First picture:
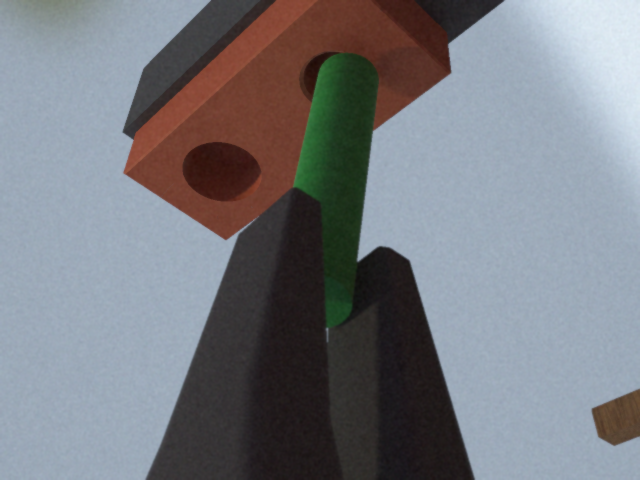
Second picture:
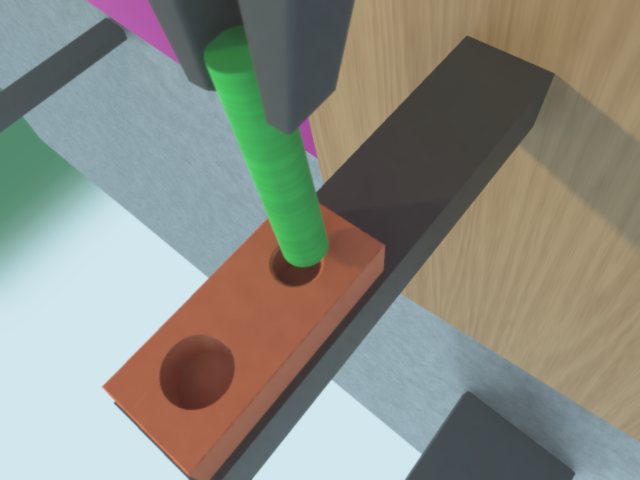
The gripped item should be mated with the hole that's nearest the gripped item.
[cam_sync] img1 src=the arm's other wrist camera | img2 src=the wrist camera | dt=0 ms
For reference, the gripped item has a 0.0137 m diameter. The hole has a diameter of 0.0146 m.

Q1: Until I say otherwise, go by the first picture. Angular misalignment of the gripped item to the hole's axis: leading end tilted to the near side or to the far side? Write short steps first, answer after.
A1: If it were straight, the gripped item would be seen about 35° from end-on
It's seen about 32° from end-on
Its rear end leans 35 - 32 = 3° to the near side, so its leading end points to the far side
So: far side

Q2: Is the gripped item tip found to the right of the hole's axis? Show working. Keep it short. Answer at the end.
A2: Leading end at [348, 79], hole at [334, 81]
Gap along the axis ≈ 3.6 mm
Pushed straight in, it lands at [348, 70]
Its miss has a component of 13.7 px right
Scale that way ≈ 4.37 px/mm
Offset = 13.7 / 4.37 = 3.1 mm
So: yes

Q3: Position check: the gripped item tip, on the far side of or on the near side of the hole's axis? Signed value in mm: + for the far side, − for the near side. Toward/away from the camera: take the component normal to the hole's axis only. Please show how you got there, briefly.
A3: The first picture: leading end at [348, 79], hole at [334, 81]
The second picture: leading end at [305, 246], hole at [296, 262]
Let g be the gap along the axis, d the offset away from the first picture's camera, and s the offset to the right in the first picture
s ≈ 3.1 mm
In the first picture it looks -0.4 mm out along the axis: 0.58 g + 0.82 d - 0.01 s = -0.4
In the second picture it looks 3.9 mm out along the axis: 0.47 g - 0.87 d - 0.15 s = 3.9
Solving: g = 3.7 mm, d = -3.0 mm
So: -3.0

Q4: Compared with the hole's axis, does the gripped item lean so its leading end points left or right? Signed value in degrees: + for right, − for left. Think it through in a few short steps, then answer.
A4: Leading end at [348, 79]
30 mm back along its center line: [334, 160]
If it were straight, that would be at [345, 168]
The difference has a component of 11.1 px left
At about 5.04 px/mm, that's 11.1 / 5.04 = 2.2 mm
Its rear end leans asin(2.2 / 30) = 4° that way, so its leading end points right
So: 4
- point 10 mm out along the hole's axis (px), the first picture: [333, 107]
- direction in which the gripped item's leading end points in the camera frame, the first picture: [0.11, -0.68, 0.73]
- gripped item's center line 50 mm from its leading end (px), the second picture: [264, 121]
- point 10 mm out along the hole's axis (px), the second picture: [292, 245]
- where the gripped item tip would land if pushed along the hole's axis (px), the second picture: [306, 252]
